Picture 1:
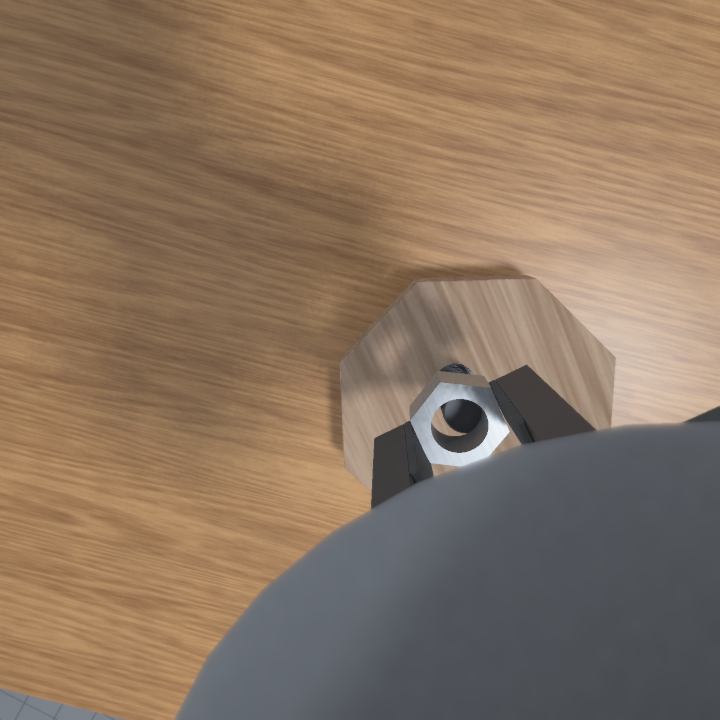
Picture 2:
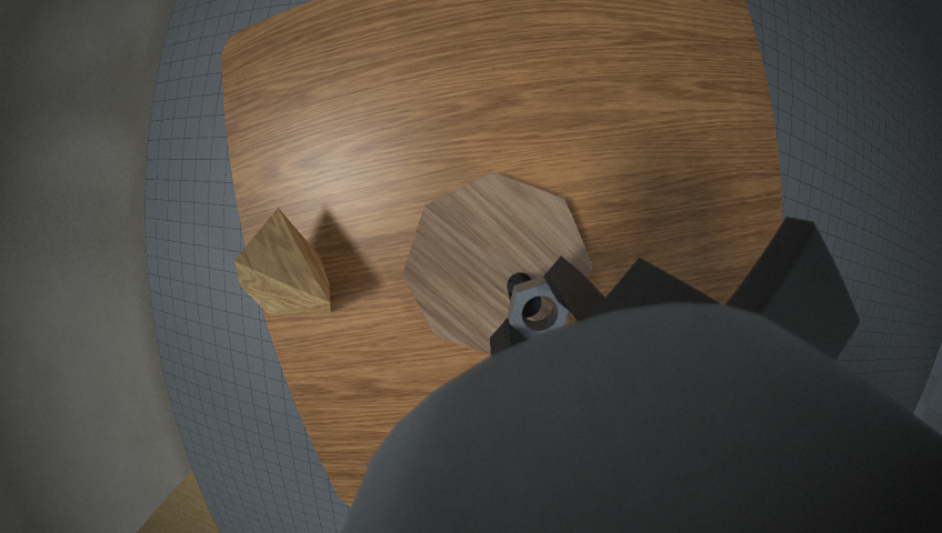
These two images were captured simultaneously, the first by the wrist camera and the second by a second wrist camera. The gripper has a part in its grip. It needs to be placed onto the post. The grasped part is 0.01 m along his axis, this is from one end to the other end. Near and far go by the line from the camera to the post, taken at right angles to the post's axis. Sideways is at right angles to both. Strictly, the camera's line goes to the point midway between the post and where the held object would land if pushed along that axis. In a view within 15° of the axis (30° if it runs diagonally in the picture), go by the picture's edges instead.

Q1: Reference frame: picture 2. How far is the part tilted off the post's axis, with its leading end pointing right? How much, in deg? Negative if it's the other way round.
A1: -1
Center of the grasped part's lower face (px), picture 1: [455, 411]
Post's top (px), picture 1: [467, 411]
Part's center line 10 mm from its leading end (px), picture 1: [459, 425]
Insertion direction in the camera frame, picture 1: [0.05, -0.23, 0.97]
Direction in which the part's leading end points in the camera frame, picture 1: [0.07, -0.24, 0.97]
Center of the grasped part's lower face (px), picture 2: [535, 304]
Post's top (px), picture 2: [526, 303]
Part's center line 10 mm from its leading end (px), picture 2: [540, 313]
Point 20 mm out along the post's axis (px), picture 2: [532, 323]
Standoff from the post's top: 2 mm
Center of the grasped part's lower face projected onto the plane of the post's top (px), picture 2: [535, 302]
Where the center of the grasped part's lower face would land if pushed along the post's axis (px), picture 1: [454, 408]

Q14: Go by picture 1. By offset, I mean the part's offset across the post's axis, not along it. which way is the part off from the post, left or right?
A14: left

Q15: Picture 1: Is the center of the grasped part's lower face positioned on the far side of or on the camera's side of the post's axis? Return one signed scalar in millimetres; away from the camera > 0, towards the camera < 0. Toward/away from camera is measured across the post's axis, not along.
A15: -2
